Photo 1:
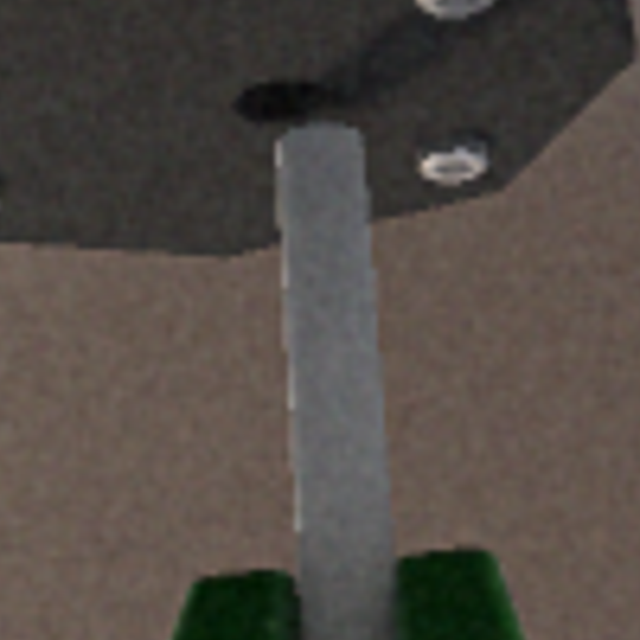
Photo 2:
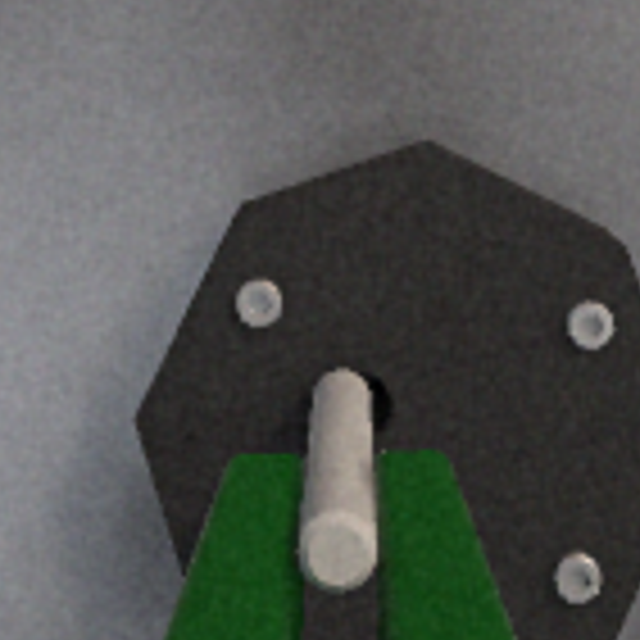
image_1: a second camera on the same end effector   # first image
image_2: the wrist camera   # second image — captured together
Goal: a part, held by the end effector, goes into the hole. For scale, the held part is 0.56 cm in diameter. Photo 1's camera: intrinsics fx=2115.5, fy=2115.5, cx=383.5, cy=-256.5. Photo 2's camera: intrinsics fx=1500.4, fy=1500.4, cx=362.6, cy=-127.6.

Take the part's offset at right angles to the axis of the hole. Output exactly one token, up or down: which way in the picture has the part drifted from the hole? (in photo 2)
up

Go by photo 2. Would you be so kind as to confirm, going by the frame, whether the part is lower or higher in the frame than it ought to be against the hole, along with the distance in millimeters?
Higher, 1.3 mm
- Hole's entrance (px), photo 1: [284, 102]
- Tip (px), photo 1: [318, 132]
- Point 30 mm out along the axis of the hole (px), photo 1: [311, 595]
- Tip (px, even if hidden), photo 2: [341, 397]
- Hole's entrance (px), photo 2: [361, 406]
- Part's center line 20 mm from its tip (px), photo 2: [340, 457]
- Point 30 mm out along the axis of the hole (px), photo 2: [363, 505]
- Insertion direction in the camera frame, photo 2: [-0.01, 0.09, 1.00]
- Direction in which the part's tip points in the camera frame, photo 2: [-0.01, 0.09, 1.00]
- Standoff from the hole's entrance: 1.7 mm
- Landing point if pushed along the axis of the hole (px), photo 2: [341, 392]
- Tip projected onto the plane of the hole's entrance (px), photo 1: [316, 108]

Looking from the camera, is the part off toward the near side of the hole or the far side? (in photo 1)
Far side
